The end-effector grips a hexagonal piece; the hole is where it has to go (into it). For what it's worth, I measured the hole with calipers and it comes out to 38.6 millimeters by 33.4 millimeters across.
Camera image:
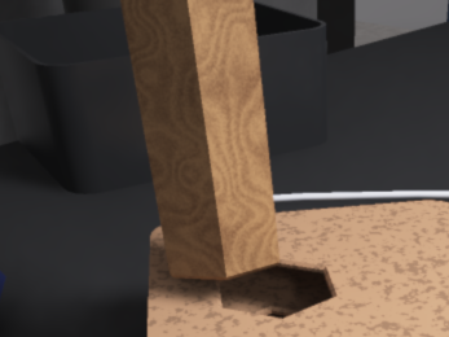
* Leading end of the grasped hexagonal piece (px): [224, 264]
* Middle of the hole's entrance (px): [274, 285]
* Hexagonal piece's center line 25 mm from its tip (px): [212, 178]
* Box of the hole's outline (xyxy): [218, 259, 332, 315]
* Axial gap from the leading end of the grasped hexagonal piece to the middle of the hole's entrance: 4.3 mm
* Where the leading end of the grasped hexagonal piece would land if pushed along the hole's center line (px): [226, 276]
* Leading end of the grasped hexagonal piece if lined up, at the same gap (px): [273, 272]

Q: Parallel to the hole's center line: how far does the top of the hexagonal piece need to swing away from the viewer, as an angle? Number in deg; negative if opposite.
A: -10.3

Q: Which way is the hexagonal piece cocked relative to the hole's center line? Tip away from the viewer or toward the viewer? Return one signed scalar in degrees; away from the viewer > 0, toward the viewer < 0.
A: -10.3

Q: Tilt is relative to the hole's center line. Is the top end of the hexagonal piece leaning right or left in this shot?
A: Left.

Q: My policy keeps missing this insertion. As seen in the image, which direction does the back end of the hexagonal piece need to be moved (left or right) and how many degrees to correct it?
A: Right, 2.2 degrees

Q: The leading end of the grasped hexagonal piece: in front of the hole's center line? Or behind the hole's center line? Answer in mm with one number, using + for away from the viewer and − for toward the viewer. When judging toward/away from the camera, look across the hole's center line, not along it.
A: 8.1
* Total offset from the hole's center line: 16.9 mm
